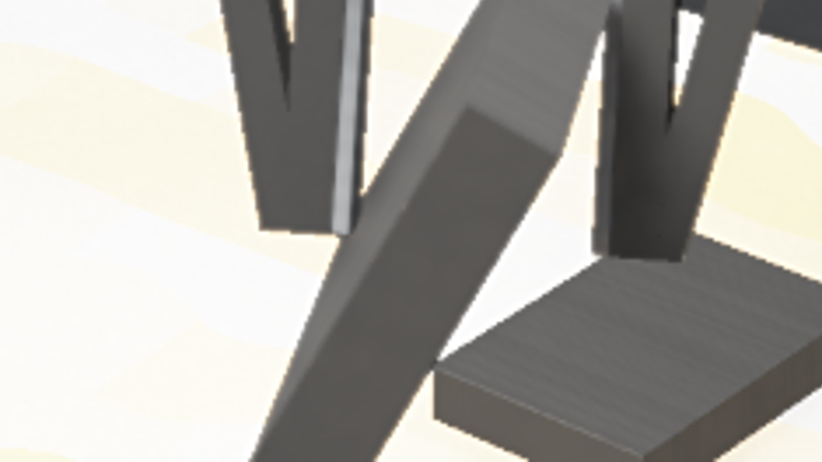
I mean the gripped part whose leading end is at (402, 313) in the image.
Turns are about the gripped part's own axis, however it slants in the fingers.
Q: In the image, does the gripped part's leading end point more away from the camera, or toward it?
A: Toward
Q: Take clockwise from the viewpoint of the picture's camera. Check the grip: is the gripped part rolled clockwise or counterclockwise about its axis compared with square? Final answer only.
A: Clockwise
